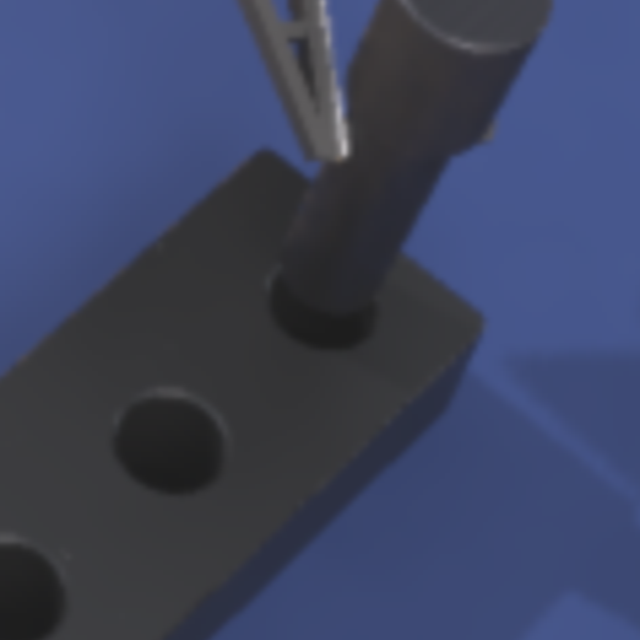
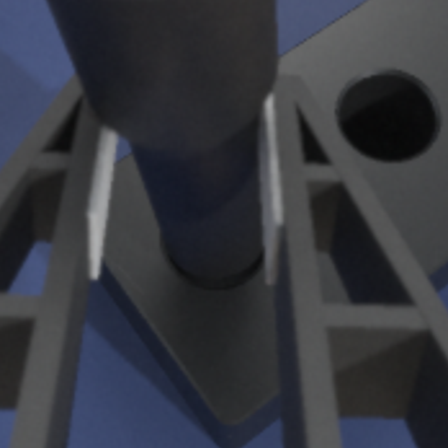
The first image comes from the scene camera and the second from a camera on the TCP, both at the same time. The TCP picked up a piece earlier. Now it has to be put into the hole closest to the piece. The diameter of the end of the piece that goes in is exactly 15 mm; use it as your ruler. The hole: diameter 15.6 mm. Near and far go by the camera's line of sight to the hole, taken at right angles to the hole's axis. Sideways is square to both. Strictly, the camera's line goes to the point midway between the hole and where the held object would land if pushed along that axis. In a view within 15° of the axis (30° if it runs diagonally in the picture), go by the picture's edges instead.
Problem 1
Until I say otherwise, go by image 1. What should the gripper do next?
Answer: Tilt the piece's back end 4 degrees to the left, pivoting on its lower end. Shift the piece 0.0008 m to the right and 0.0012 m toward the viewer. Then push it straight in.
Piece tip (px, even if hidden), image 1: [326, 275]
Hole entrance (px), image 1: [323, 300]
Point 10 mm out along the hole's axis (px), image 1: [335, 266]
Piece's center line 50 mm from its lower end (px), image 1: [423, 87]
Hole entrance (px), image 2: [216, 234]
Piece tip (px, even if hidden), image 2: [216, 232]
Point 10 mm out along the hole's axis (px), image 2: [216, 209]
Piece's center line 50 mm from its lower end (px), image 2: [176, 47]
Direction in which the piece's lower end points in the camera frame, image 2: [0.03, 0.45, 0.89]
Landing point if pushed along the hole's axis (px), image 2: [217, 244]
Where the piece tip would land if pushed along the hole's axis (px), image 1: [320, 292]
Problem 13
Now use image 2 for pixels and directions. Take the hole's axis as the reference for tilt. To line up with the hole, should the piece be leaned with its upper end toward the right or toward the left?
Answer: Its upper end should be leaned toward the right.
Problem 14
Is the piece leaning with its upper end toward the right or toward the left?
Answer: Its upper end is leaning toward the left.
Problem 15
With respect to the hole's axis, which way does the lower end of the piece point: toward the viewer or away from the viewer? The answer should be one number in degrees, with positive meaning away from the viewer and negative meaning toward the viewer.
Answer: 0
